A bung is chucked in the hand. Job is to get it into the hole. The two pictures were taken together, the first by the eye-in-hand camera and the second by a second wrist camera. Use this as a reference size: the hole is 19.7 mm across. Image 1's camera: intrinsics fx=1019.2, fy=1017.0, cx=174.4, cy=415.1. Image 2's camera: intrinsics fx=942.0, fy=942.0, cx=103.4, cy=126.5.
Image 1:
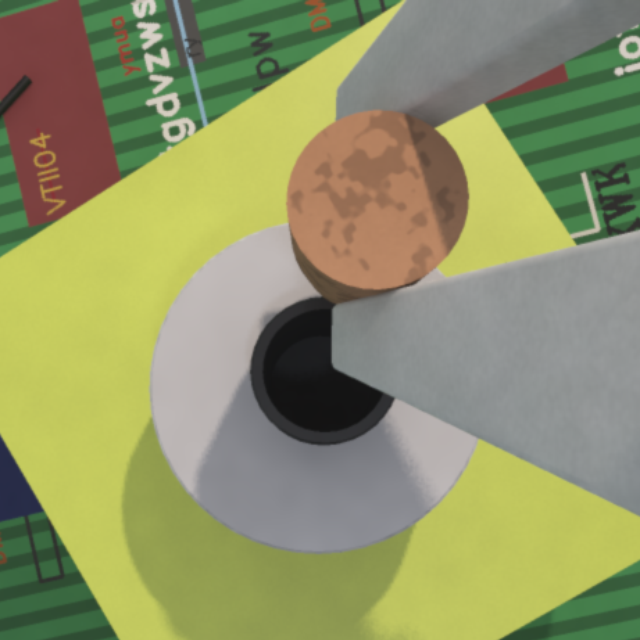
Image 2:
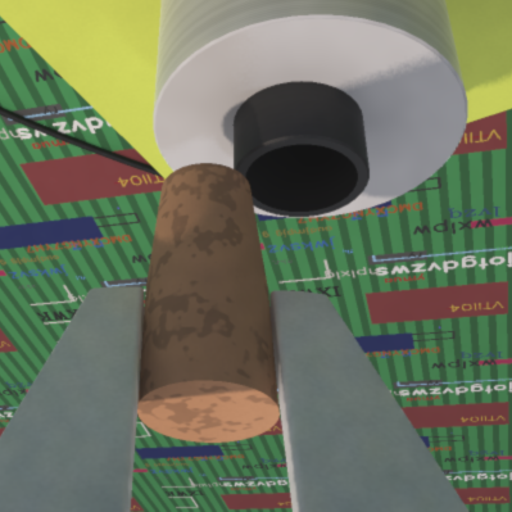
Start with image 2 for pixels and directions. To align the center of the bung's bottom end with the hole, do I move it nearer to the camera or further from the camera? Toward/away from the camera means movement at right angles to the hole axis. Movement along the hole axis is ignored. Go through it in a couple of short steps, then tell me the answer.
Leading end at [205, 190], hole at [300, 179]
Gap along the axis ≈ 6.3 mm
Pushed straight in, it lands at [206, 162]
Its miss has a component of 18.6 px nearer to the camera
Scale that way ≈ 3.49 px/mm
Offset = 18.6 / 3.49 = 5.3 mm
Final answer: further
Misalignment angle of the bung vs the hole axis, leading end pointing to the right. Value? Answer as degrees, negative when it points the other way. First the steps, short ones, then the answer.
Leading end at [205, 190]
30 mm back along its center line: [207, 348]
If it were straight, that would be at [202, 349]
The difference has a component of 4.5 px to the right
At about 6.64 px/mm, that's 4.5 / 6.64 = 0.7 mm
Its rear end leans asin(0.7 / 30) = 1° that way, so its leading end points to the left
Final answer: -1
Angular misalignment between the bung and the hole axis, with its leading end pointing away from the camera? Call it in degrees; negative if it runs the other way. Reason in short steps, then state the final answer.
Leading end at [205, 190]
30 mm back along its center line: [207, 348]
If it were straight, that would be at [202, 349]
The difference has a component of 1.2 px nearer to the camera
At about 3.17 px/mm, that's 1.2 / 3.17 = 0.4 mm
Its rear end leans asin(0.4 / 30) = 1° that way, so its leading end points further from the camera
Final answer: +1
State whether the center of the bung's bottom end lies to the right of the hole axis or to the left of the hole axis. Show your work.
Leading end at [205, 190], hole at [300, 179]
Gap along the axis ≈ 6.3 mm
Pushed straight in, it lands at [206, 162]
Its miss has a component of 94.2 px to the left
Scale that way ≈ 5.72 px/mm
Offset = 94.2 / 5.72 = 16.5 mm
Final answer: left
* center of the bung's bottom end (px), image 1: [354, 257]
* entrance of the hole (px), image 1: [324, 370]
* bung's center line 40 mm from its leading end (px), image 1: [376, 200]
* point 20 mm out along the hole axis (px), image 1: [327, 359]
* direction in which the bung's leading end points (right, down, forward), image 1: [0.11, 0.01, 0.99]
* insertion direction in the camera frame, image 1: [0.13, 0.03, 0.99]
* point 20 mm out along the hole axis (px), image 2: [307, 276]
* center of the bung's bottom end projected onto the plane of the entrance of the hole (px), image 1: [352, 265]
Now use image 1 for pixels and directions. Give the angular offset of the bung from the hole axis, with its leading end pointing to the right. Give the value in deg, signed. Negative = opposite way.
-1
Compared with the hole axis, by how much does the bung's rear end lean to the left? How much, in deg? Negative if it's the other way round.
-1
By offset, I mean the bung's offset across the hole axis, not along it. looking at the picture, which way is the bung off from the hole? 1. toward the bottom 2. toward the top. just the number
2
